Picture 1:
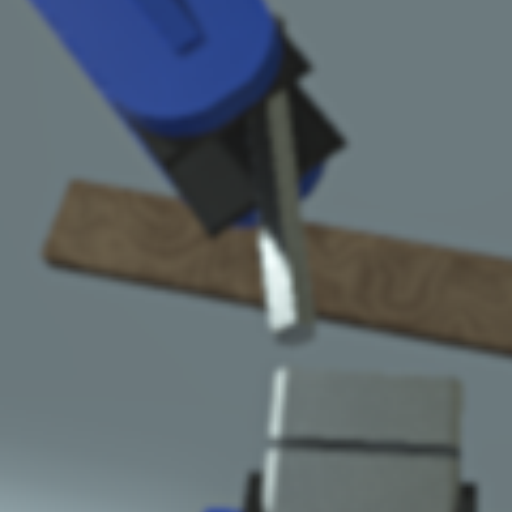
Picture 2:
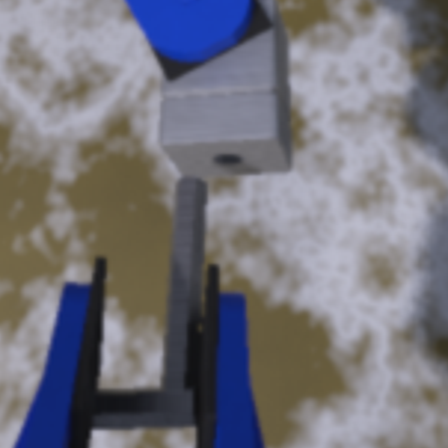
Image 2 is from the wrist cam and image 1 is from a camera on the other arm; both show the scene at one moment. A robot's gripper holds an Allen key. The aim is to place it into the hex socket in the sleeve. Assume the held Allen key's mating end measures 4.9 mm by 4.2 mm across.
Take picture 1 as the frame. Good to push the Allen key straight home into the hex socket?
Not yet. Swing the Allen key's back end 11.3° right, pivoting on its tip. Twist it 2.5° clockwise, as seen from its back end. Shift the Allen key 8 mm right and 4 mm farther from the camera. Then push it straight in.
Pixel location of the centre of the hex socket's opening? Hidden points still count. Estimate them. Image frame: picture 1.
(367, 411)
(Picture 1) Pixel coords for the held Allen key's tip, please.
(294, 336)
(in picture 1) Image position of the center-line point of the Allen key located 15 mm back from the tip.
(278, 207)
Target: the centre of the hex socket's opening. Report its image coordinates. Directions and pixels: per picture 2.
(227, 159)
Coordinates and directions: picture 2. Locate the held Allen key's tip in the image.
(191, 182)
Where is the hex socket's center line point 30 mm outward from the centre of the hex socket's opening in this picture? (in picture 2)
(227, 372)
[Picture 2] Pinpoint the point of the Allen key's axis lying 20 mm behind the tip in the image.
(182, 321)
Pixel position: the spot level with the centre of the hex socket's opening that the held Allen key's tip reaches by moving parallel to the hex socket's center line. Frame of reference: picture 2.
(192, 145)
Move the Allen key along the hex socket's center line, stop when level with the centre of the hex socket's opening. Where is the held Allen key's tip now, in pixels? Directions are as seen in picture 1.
(289, 389)
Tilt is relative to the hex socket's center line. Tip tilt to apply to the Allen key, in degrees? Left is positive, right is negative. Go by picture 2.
+2.0°
